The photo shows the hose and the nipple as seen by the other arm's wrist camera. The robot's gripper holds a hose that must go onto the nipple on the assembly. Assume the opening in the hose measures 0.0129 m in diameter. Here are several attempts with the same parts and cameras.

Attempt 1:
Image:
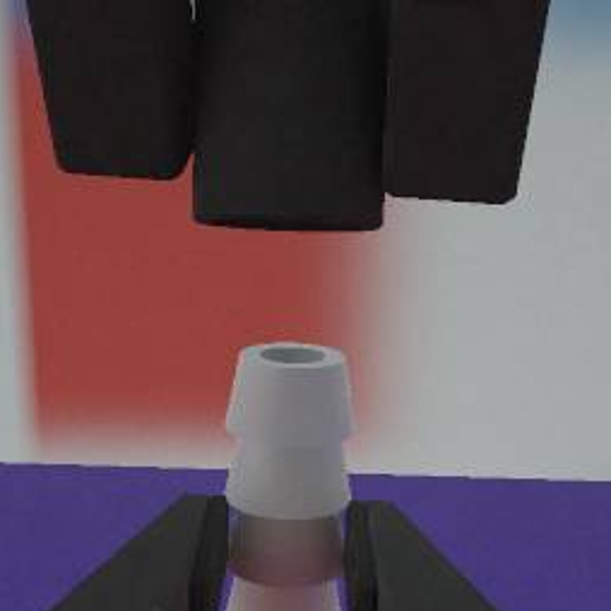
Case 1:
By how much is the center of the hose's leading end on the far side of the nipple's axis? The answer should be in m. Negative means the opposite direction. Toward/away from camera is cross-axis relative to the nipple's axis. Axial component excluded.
-0.0049
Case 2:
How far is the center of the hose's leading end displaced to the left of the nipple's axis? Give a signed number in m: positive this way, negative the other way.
0.0008
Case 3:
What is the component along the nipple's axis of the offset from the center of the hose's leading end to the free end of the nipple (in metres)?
0.0118

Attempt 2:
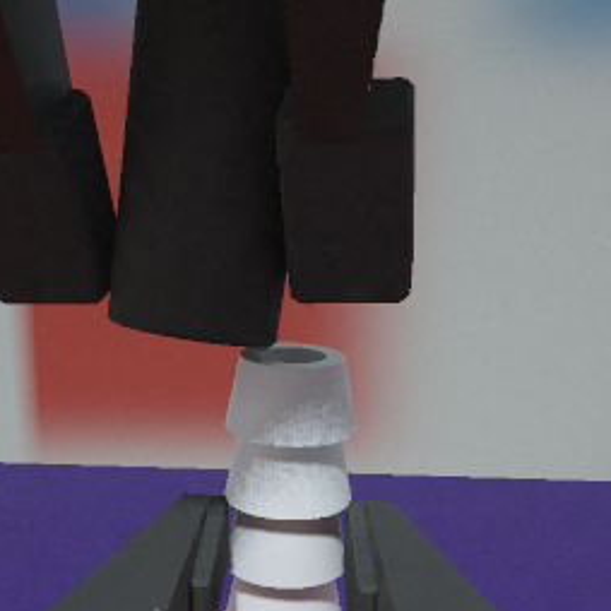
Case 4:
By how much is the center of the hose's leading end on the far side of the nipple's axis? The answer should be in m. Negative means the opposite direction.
0.0017
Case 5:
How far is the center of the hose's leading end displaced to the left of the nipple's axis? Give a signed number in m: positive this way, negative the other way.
0.0093
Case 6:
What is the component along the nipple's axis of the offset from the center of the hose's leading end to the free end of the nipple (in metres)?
0.0015

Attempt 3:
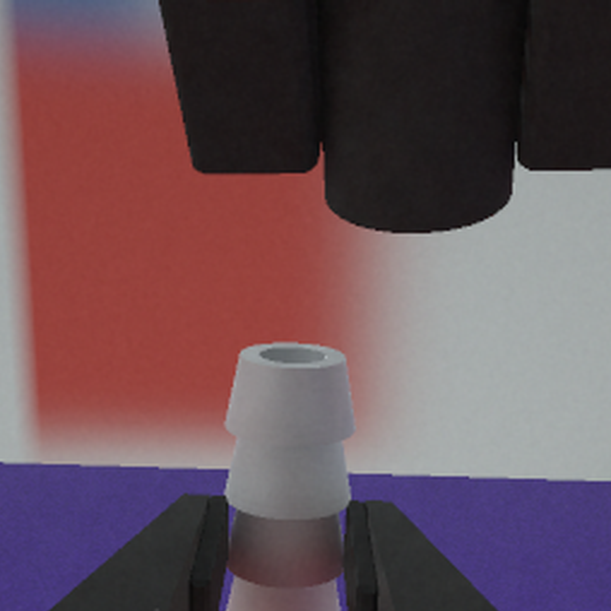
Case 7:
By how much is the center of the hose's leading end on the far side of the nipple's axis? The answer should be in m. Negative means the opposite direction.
-0.0008
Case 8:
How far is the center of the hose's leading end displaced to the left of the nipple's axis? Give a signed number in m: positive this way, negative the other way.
-0.0101
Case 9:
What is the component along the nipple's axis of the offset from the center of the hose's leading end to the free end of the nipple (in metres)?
0.0141

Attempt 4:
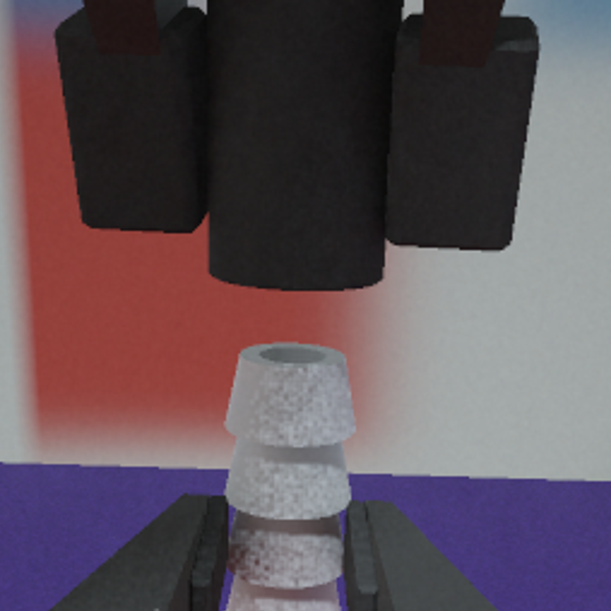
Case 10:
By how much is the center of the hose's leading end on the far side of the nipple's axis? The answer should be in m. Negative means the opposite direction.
0.0000
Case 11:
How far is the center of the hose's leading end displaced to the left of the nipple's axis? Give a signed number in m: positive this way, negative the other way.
0.0000
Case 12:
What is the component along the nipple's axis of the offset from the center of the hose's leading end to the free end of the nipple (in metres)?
0.0070

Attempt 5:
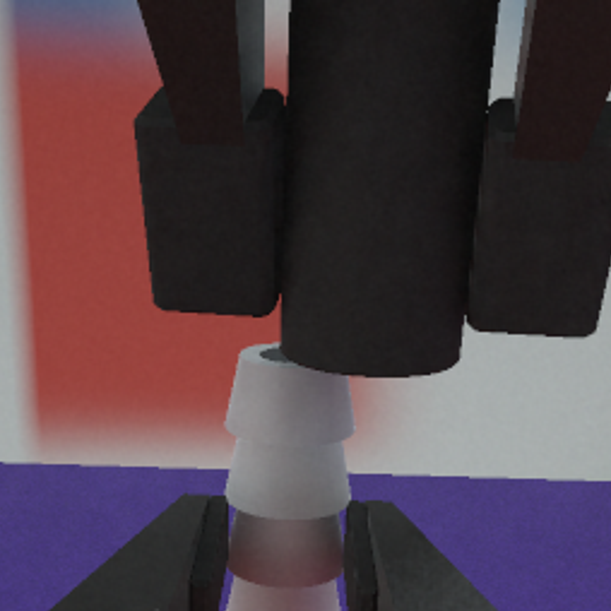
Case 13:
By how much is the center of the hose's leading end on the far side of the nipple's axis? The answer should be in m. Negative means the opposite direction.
-0.0047
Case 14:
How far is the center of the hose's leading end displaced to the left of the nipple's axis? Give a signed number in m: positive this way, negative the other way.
-0.0068
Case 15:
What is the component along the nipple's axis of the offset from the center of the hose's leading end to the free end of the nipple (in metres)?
0.0014

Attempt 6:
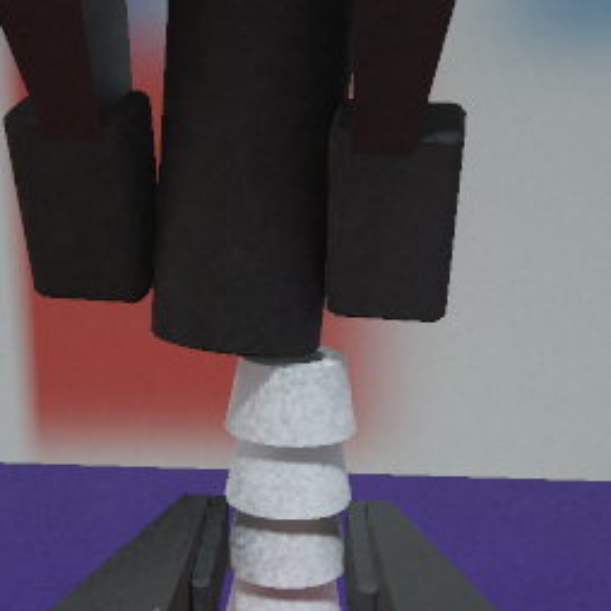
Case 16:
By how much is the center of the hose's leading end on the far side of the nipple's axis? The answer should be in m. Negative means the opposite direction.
0.0013
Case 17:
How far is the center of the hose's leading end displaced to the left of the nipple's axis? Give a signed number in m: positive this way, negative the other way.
0.0053
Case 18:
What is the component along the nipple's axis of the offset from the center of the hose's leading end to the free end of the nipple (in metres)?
0.0009

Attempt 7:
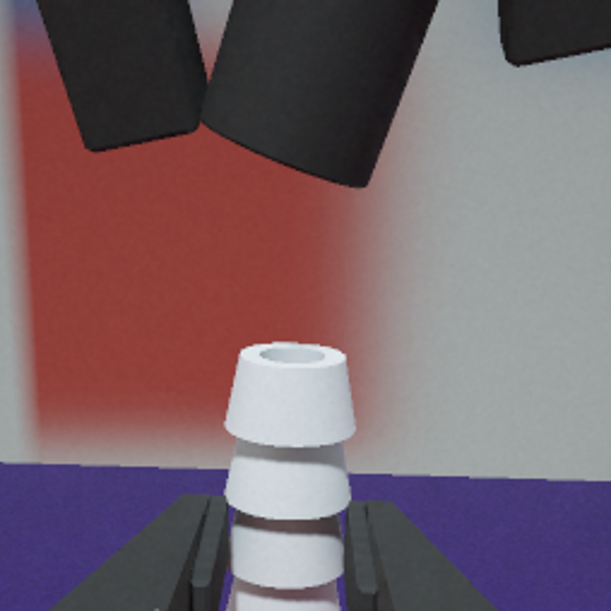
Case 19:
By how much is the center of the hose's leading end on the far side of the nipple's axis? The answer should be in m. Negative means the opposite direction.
0.0027
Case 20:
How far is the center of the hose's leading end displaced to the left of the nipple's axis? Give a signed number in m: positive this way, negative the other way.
0.0014
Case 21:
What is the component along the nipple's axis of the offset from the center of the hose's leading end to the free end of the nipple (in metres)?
0.0168

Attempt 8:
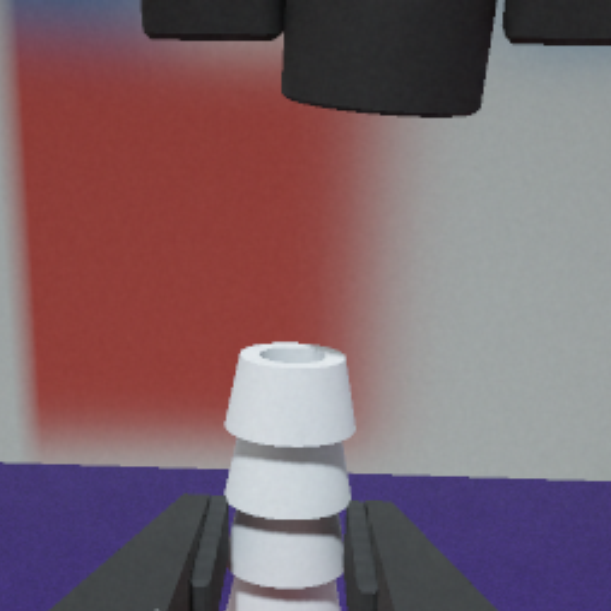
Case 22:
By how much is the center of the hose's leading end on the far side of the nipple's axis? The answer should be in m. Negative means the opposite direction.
-0.0044
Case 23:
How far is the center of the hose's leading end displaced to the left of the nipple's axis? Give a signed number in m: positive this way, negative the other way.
-0.0063
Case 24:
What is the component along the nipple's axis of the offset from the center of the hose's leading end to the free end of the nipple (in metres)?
0.0211
